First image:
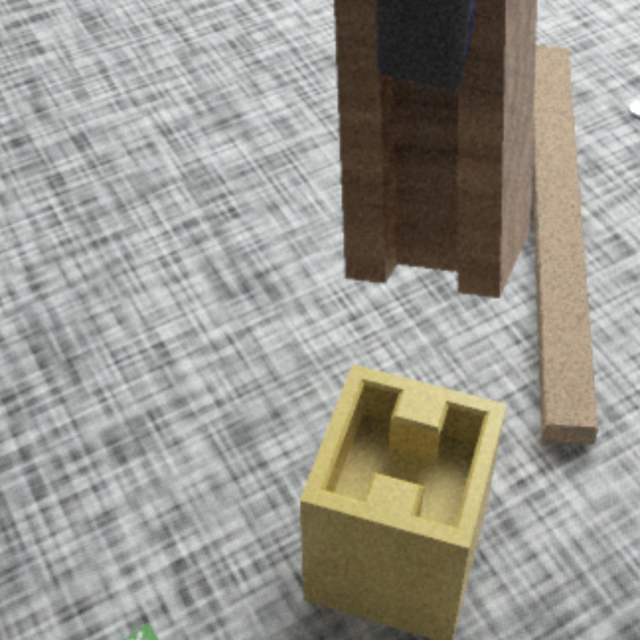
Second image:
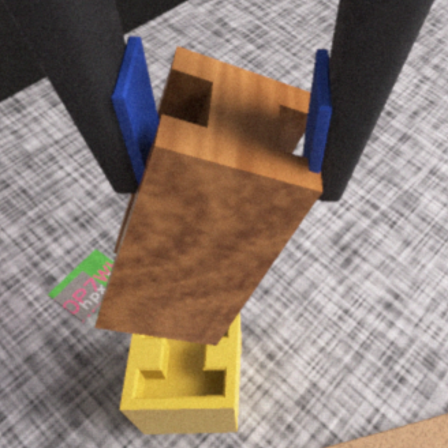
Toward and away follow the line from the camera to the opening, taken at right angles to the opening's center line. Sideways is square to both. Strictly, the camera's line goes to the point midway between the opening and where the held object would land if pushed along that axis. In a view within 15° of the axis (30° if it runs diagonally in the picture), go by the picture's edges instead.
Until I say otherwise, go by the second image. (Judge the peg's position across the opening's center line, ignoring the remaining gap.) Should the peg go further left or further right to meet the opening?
left
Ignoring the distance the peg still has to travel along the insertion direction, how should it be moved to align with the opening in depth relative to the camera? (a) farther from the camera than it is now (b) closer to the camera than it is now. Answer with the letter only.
a
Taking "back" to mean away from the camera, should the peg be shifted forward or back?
back
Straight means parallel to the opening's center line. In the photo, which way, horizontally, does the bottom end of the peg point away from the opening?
Left
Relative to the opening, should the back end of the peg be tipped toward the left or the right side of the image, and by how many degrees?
Toward the left side, 22 degrees
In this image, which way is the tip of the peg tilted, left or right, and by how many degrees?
Left, 22 degrees
